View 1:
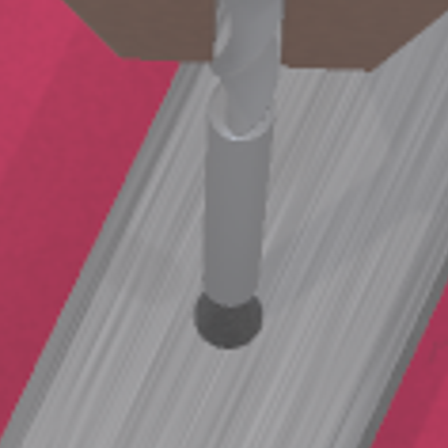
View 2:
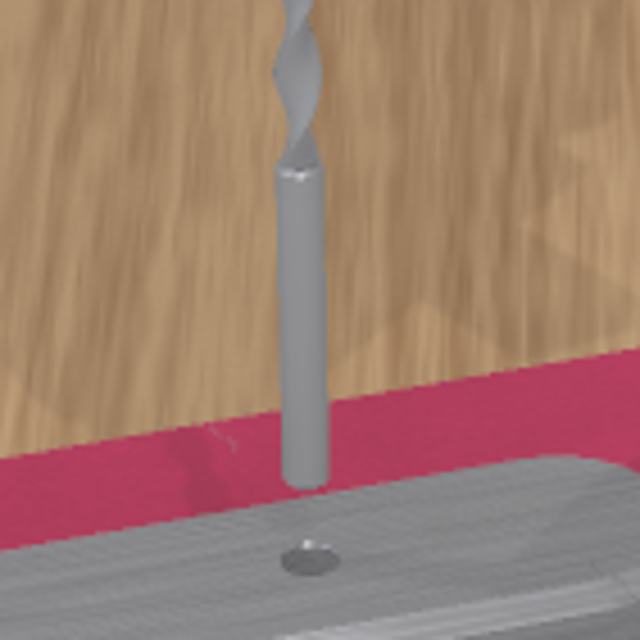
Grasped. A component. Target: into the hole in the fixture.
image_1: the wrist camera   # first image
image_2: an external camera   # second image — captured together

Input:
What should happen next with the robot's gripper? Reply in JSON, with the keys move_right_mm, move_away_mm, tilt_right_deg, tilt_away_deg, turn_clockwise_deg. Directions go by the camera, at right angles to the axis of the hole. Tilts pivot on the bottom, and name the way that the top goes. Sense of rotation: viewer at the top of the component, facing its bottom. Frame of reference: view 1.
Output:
{"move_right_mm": 0.0, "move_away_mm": 0.3, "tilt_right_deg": 0, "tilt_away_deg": 1, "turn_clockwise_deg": 0}
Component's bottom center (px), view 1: [230, 280]
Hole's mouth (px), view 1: [228, 314]
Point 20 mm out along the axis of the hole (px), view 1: [234, 201]
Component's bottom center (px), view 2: [306, 480]
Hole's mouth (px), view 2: [309, 560]
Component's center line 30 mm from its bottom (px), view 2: [298, 132]
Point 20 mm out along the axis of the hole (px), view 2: [306, 333]
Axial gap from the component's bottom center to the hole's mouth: 0.73 cm
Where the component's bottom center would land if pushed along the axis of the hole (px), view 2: [307, 561]
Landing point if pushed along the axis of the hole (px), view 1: [228, 318]
